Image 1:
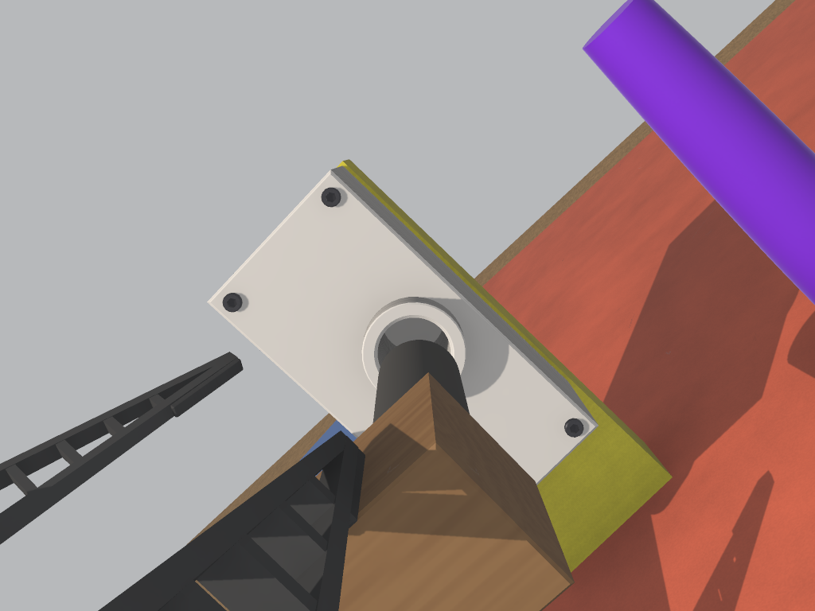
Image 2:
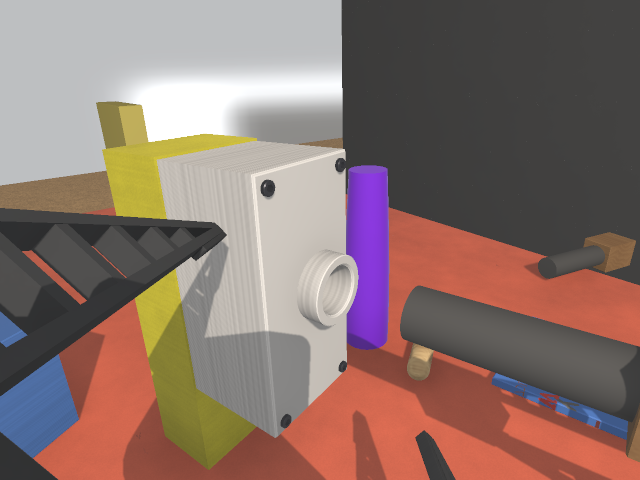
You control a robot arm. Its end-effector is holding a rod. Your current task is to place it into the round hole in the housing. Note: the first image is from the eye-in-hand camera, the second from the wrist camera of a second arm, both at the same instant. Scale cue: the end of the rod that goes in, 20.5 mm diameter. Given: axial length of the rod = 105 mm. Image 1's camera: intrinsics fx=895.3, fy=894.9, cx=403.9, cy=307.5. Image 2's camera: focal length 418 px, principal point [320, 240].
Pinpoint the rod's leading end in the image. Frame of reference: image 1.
[419, 379]
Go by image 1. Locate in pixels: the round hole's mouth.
[414, 354]
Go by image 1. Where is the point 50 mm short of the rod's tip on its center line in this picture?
[423, 445]
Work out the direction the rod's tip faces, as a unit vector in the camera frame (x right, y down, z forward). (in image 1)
[0.00, -0.18, 0.98]
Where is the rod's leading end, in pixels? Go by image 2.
[412, 312]
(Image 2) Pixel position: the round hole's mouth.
[339, 290]
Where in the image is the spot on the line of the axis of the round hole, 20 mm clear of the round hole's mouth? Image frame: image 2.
[382, 305]
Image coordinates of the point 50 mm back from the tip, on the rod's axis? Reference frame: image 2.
[568, 362]
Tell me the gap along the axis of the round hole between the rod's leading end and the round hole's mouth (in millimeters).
31.7 mm
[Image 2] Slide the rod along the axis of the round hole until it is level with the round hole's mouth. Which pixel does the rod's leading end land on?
[341, 289]
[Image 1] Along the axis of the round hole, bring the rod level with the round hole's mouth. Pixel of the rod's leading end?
[417, 351]
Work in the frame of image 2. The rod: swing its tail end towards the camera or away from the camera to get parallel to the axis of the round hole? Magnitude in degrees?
0 deg
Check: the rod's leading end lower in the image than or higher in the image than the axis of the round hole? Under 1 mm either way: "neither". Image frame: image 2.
neither
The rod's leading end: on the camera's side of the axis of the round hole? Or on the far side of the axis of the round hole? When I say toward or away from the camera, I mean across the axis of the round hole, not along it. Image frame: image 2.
far side
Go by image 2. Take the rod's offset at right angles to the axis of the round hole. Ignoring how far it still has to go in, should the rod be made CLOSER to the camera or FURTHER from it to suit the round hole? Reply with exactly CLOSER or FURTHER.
CLOSER
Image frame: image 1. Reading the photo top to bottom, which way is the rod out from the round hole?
Toward the top
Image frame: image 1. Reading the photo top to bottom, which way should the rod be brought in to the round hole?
Toward the bottom
